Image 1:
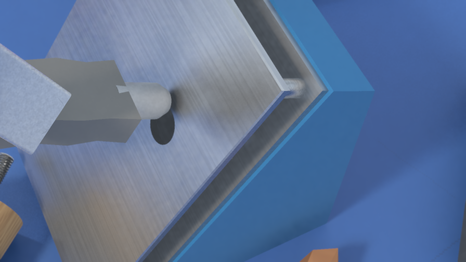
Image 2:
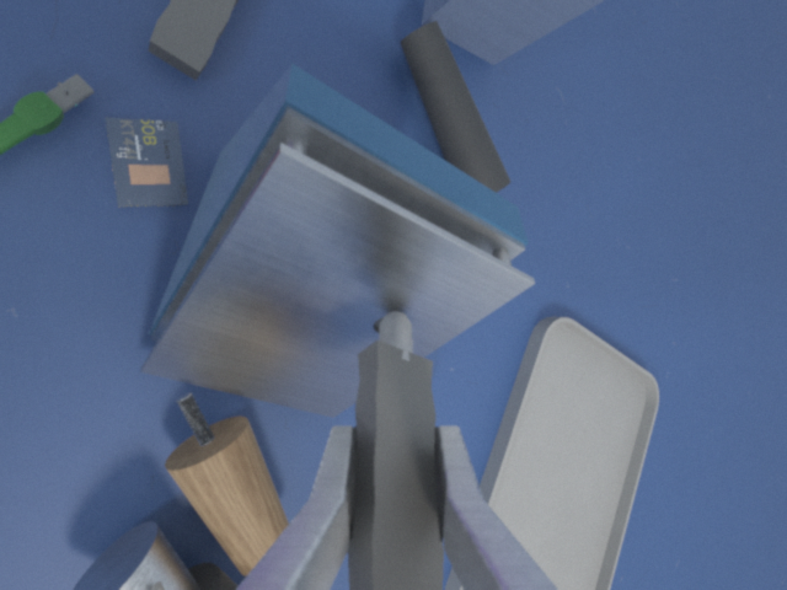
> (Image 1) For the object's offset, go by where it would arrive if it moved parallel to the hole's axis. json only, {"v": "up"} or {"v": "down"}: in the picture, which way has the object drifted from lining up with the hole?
{"v": "up"}

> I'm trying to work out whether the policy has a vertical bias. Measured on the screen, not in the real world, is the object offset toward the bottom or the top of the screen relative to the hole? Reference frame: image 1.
Top

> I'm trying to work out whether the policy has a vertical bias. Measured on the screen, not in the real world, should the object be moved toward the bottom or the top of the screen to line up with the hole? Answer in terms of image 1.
Bottom

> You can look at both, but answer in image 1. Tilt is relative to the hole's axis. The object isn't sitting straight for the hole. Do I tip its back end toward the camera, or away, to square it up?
Toward

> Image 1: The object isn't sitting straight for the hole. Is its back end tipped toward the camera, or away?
Away

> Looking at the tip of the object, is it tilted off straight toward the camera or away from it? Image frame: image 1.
Toward

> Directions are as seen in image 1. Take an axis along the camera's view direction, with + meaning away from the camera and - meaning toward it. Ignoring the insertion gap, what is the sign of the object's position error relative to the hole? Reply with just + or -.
-

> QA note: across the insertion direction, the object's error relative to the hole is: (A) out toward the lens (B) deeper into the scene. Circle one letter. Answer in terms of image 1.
A

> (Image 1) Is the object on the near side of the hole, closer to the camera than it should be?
Yes
